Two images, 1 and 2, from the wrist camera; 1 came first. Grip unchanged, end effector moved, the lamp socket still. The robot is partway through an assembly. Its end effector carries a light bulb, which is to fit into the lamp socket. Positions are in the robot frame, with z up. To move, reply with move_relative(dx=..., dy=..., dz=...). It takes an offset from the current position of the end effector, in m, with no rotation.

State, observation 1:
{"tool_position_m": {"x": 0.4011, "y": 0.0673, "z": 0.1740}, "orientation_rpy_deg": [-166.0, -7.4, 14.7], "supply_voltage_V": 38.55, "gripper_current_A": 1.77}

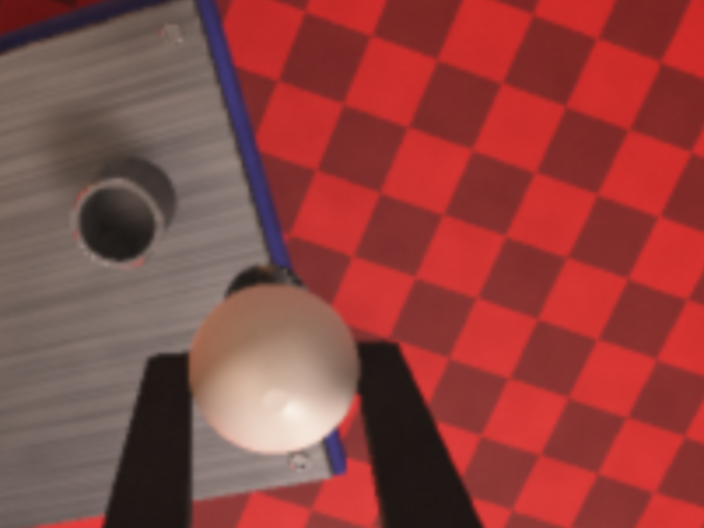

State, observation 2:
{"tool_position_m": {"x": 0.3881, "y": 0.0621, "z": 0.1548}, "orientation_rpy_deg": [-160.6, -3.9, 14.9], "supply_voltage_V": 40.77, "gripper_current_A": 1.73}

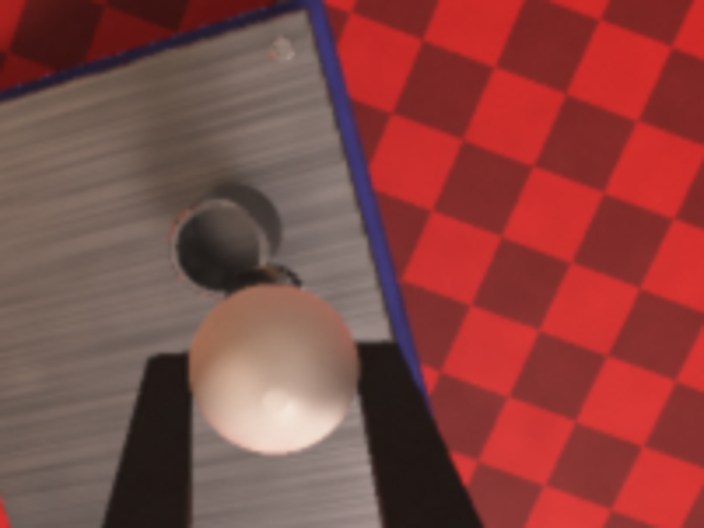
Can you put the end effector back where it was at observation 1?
move_relative(dx=0.0130, dy=0.0052, dz=0.0192)
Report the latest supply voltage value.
40.77 V
